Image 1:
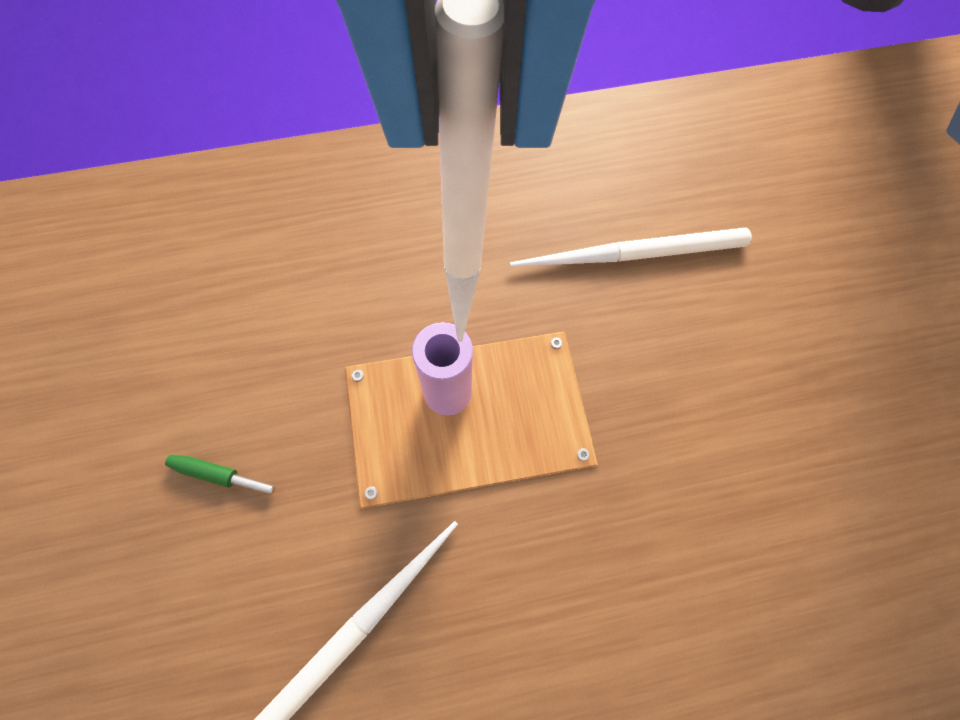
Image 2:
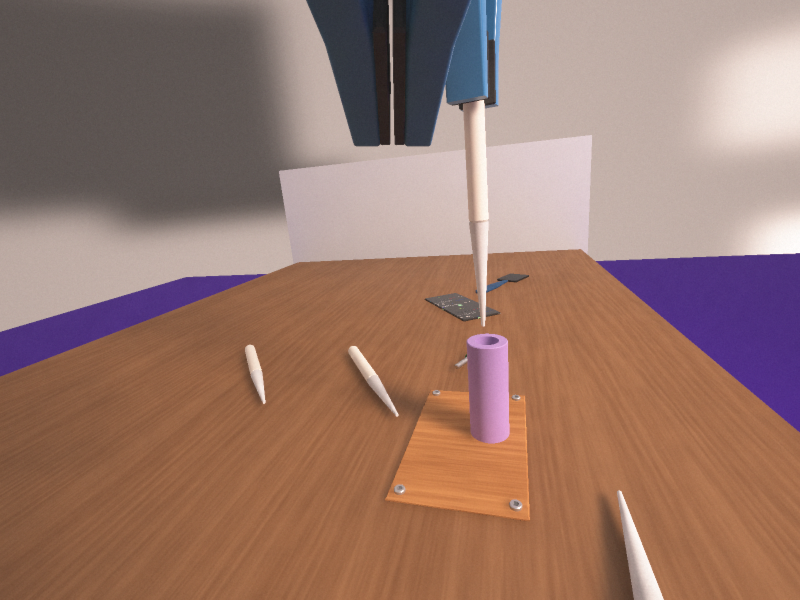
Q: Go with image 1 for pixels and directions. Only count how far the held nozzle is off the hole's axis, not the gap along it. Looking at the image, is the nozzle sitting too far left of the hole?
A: No
